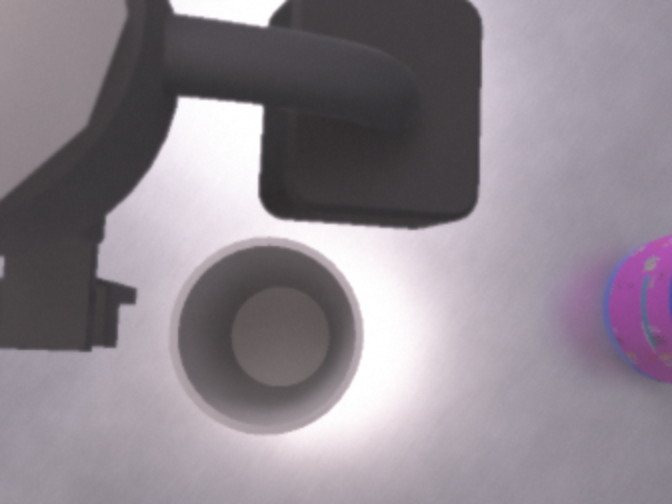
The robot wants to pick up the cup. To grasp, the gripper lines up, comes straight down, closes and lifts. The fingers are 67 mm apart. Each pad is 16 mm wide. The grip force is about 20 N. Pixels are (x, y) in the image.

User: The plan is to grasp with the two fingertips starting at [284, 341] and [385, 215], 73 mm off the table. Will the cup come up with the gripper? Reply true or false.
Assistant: true
